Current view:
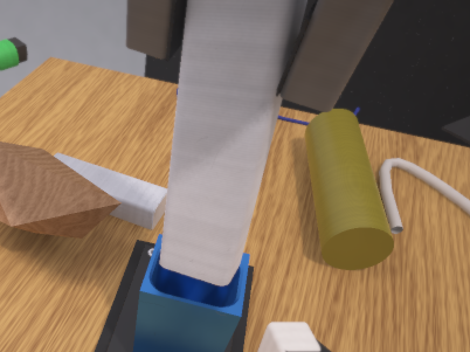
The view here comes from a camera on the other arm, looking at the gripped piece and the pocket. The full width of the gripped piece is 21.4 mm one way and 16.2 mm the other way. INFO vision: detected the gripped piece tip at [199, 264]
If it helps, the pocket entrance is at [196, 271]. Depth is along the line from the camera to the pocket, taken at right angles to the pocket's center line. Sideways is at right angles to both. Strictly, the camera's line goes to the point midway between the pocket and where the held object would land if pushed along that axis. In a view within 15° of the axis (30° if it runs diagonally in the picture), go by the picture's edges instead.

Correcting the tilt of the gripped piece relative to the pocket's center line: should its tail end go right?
Yes

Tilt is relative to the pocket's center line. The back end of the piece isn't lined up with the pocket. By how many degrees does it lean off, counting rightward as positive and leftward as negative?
-5°

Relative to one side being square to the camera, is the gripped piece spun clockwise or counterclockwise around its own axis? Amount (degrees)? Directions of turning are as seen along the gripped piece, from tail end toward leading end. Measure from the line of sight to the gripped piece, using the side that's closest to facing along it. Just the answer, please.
14° clockwise

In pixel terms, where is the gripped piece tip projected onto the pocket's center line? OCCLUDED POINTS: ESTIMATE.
[202, 252]

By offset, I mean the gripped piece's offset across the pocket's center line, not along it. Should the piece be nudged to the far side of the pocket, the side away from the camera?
Yes

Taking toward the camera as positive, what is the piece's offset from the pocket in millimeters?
4.8 mm

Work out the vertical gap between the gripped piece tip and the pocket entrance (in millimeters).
9.5

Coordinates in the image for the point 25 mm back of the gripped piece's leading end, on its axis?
[213, 187]

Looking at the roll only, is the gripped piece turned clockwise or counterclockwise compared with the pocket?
Clockwise

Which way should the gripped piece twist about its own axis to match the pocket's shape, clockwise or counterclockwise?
Counterclockwise

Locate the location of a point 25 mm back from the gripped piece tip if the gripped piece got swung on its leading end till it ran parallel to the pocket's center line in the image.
[217, 200]

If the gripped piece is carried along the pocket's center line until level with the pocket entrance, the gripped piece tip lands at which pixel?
[194, 282]

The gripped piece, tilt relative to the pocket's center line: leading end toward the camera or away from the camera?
Toward

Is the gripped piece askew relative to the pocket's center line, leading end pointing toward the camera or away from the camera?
Toward
